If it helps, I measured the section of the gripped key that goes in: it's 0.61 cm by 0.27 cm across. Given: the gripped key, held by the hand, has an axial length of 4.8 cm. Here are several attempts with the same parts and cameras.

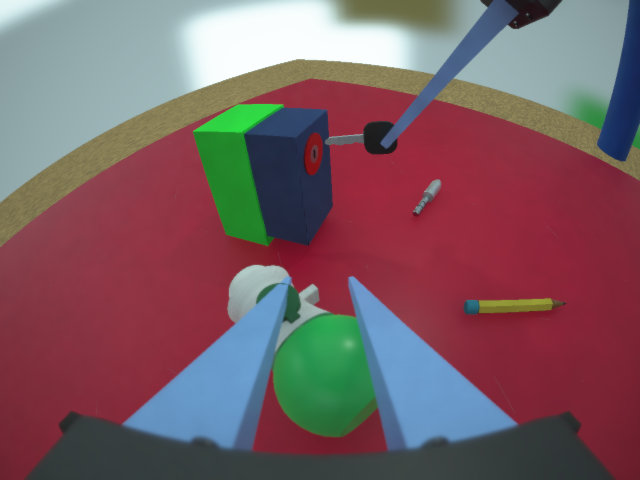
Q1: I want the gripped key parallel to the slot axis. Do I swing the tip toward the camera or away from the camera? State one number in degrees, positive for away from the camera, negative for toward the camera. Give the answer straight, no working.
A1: 13
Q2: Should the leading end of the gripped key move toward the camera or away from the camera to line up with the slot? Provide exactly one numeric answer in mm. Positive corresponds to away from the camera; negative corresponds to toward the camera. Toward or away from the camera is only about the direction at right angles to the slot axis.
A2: -8
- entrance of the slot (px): (314, 154)
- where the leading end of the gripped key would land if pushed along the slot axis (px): (320, 141)
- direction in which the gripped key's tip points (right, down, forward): [-0.98, 0.05, 0.18]

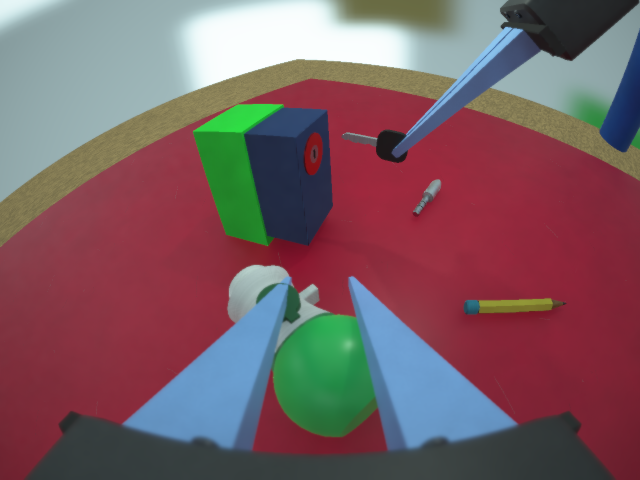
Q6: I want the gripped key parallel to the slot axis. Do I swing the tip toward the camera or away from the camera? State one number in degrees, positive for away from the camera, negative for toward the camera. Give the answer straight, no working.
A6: 2
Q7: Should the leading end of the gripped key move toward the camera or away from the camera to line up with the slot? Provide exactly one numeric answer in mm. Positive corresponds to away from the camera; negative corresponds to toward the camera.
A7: -26
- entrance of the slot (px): (314, 154)
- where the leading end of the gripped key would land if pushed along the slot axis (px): (330, 134)
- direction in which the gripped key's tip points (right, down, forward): [-0.92, -0.27, 0.27]

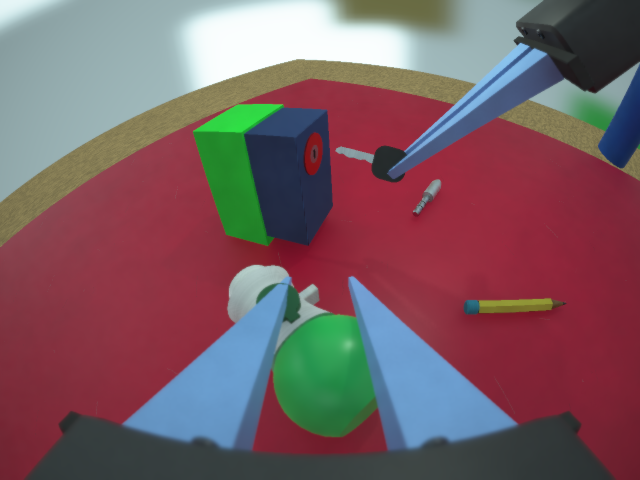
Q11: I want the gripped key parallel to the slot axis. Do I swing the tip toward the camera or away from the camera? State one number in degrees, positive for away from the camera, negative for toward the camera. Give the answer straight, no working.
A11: 3
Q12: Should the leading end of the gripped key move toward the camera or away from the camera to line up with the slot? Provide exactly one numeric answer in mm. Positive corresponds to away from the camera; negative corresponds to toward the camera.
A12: -10
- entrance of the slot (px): (314, 154)
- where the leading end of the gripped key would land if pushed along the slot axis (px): (320, 148)
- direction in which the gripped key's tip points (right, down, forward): [-0.92, -0.30, 0.23]
